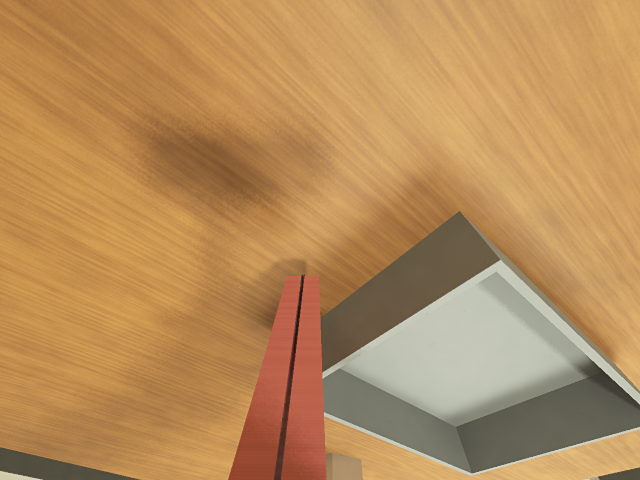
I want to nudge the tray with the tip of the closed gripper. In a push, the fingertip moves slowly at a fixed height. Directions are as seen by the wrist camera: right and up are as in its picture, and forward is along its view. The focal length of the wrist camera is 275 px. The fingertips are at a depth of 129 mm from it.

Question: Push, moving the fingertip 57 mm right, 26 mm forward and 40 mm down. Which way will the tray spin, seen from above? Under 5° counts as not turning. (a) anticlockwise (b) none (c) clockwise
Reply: b

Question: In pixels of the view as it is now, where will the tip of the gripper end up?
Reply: (407, 347)
